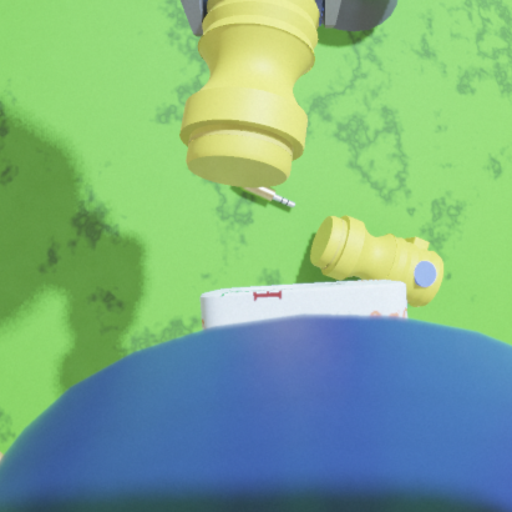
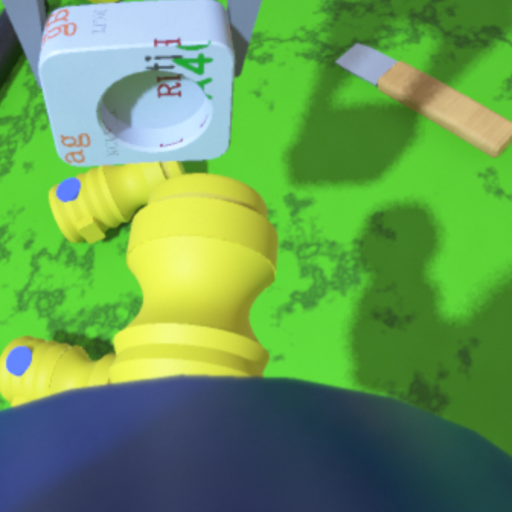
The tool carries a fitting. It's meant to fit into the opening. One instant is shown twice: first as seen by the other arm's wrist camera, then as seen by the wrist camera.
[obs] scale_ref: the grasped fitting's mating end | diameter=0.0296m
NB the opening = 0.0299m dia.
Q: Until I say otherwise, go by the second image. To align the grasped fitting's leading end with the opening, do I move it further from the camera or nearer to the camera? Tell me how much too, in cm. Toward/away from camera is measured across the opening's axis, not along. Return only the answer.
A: 0.05 cm nearer

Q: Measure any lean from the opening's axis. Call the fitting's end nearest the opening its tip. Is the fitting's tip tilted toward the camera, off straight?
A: Yes.

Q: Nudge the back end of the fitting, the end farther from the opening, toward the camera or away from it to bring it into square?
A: Toward the camera

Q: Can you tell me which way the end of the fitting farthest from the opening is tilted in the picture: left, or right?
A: Left

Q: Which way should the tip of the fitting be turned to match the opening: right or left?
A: Left
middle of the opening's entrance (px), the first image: [288, 286]
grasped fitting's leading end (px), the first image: [237, 172]
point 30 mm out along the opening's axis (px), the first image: [282, 178]
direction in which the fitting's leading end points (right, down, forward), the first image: [-0.10, 0.99, -0.09]
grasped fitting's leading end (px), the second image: [208, 204]
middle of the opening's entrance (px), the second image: [154, 113]
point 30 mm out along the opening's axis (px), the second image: [156, 198]
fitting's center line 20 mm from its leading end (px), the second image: [199, 278]
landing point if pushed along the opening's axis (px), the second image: [200, 112]
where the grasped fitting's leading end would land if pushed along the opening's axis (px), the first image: [243, 289]
